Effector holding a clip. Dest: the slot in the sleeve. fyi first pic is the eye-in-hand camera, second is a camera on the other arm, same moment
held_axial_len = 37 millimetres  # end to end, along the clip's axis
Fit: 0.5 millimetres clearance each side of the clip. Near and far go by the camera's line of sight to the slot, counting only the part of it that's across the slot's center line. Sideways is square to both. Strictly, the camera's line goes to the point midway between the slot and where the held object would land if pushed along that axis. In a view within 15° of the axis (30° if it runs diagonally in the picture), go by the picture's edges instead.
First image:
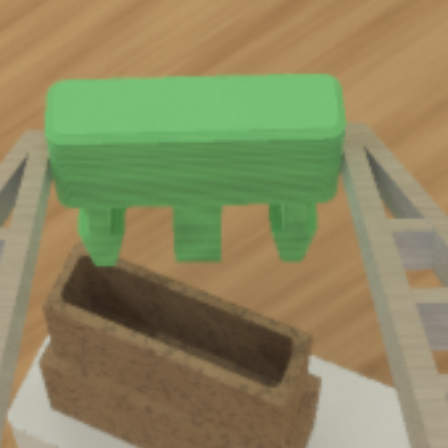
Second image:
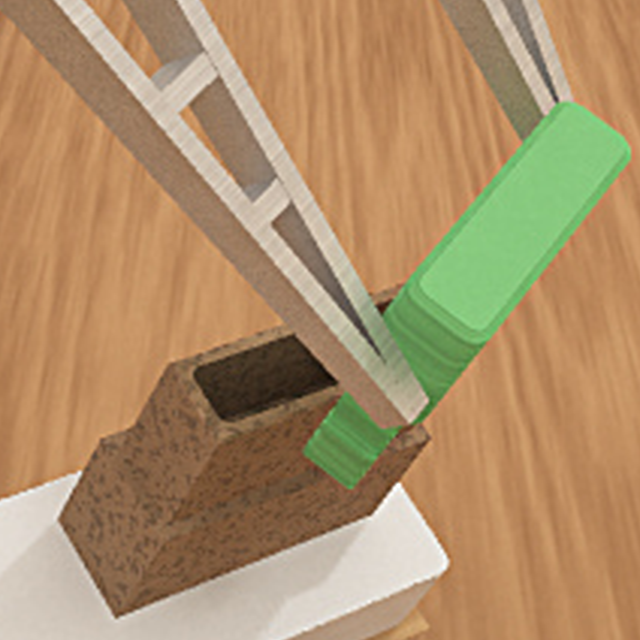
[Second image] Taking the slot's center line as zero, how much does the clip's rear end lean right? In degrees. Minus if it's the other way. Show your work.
Leading end at (391, 390)
30 mm back along its center line: (501, 246)
If it were straight, that would be at (496, 243)
The difference has a component of 5.6 px right
At about 9.28 px/mm, that's 5.6 / 9.28 = 0.6 mm
Its rear end leans asin(0.6 / 30) = 1° that way, so its leading end points left
So: 1
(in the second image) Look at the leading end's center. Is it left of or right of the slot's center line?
Right
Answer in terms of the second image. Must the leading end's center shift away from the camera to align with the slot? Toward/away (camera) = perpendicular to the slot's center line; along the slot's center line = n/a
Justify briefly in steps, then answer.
The second image: leading end at (391, 390), slot at (324, 355)
The first image: leading end at (197, 241), slot at (175, 319)
Let g be the gap along the axis, d the offset away from the second image's camera, and s the offset to the right in the second image
s ≈ 9.0 mm
In the second image it looks 0.9 mm out along the axis: 0.65 g + 0.76 d - 0.02 s = 0.9
In the first image it looks 4.1 mm across the axis (right is positive): -1.0 d - 0.03 s = 4.1
Solving: g = 6.8 mm, d = -4.4 mm
So: Yes
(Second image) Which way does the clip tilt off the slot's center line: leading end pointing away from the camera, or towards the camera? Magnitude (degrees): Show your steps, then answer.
Leading end at (391, 390)
30 mm back along its center line: (501, 246)
If it were straight, that would be at (496, 243)
The difference has a component of 0.4 px towards the camera
At about 6.56 px/mm, that's 0.4 / 6.56 = 0.1 mm
Its rear end leans asin(0.1 / 30) = 0° that way
So: 0 deg
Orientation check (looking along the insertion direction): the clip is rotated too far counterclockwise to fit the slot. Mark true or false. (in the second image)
True
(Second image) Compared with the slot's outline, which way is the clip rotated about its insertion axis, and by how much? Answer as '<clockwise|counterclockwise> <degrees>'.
counterclockwise 24
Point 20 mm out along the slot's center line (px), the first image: (171, 258)
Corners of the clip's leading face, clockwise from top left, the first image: (95, 222), (299, 218), (303, 261), (93, 266)
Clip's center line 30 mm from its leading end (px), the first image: (194, 132)
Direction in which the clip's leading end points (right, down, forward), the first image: [0.04, 0.67, 0.74]
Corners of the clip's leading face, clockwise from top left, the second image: (429, 296), (476, 333), (351, 491), (300, 451)
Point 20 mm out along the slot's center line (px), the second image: (386, 261)
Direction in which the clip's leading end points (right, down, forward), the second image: [-0.30, 0.53, 0.79]
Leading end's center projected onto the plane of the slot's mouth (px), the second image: (370, 419)
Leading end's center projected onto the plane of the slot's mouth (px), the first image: (198, 262)
